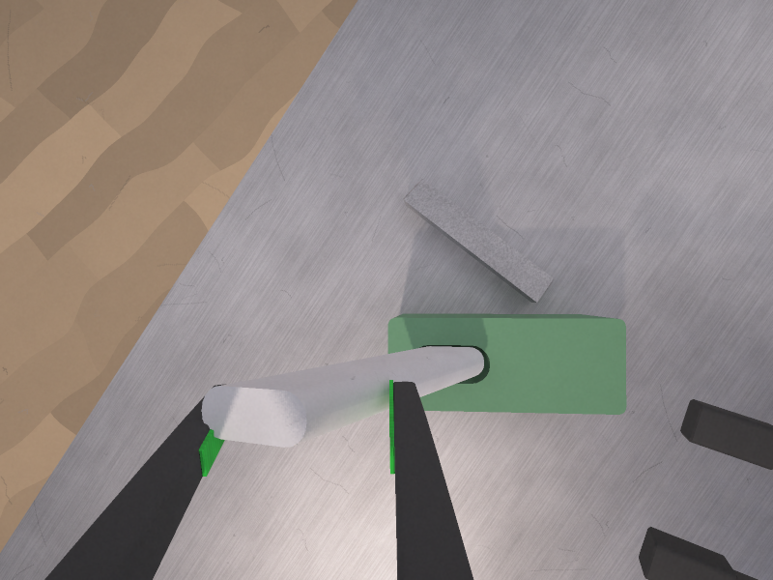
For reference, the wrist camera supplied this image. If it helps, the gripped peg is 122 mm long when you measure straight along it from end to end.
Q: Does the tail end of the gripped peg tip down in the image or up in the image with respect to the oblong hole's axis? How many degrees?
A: 0 degrees
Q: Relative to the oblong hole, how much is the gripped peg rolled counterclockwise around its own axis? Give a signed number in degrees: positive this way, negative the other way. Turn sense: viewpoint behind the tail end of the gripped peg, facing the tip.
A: 1
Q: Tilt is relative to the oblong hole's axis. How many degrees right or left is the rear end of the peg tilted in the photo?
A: 22° left.
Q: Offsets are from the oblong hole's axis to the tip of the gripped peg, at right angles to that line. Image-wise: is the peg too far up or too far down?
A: Too far up
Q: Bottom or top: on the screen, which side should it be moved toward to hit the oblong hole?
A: bottom
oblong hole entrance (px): (449, 364)
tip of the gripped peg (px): (449, 361)
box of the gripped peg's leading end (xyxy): [417, 346, 483, 376]
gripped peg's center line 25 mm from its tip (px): (425, 367)
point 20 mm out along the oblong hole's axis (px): (450, 370)
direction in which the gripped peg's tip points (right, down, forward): [0.46, 0.02, 0.89]
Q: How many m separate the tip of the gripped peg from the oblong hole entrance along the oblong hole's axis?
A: Unclear when looking along the axis: roughly 0.001 to 0.026 m. A look from the side would help.
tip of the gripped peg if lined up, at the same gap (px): (450, 365)
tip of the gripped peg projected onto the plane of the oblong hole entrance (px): (449, 359)
